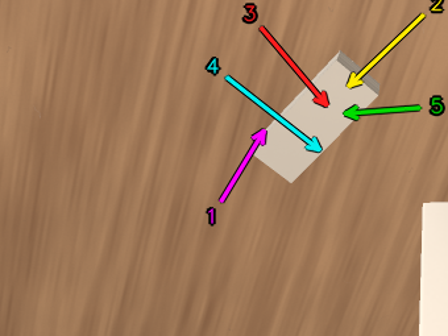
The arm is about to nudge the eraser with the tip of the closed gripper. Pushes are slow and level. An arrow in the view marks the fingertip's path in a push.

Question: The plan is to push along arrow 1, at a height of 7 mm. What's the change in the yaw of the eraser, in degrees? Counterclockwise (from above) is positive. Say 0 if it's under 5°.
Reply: -23

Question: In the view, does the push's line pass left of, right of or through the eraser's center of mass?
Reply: Left of it

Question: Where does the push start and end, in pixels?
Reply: From (221, 200) to (263, 131)
